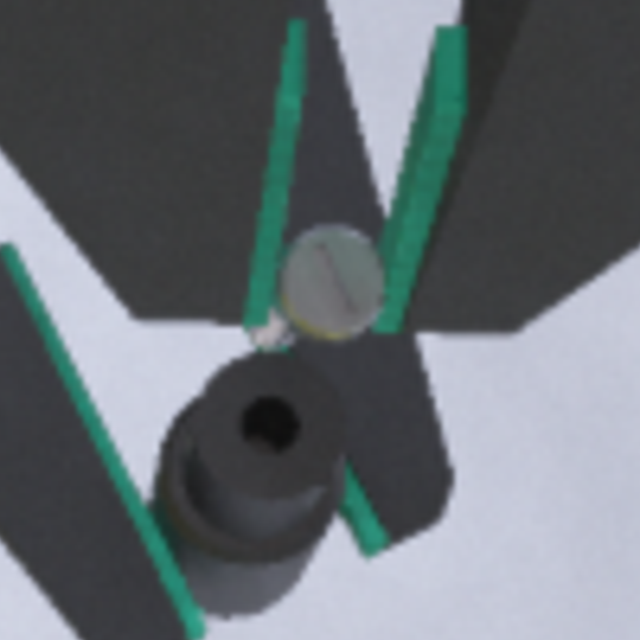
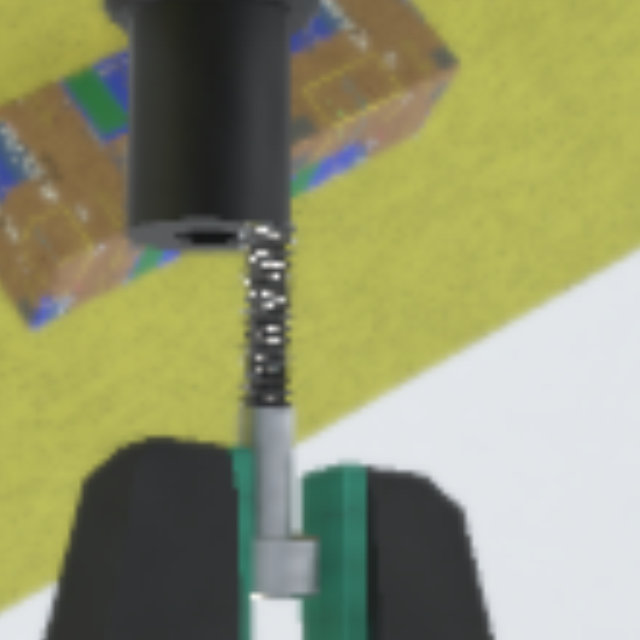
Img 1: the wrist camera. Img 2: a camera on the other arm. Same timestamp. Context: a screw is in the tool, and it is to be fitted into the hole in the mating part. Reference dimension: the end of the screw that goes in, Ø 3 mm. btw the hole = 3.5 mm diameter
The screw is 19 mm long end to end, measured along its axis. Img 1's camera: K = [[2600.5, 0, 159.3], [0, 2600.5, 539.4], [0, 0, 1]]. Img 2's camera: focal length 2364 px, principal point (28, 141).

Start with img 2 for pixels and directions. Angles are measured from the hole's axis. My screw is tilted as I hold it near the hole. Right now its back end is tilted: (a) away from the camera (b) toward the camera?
a
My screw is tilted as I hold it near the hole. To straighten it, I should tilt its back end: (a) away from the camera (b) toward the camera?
b
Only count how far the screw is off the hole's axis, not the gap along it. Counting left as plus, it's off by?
-3 mm
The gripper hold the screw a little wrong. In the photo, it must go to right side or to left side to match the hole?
Left side
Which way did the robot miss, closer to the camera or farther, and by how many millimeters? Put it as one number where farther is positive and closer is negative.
-5 mm
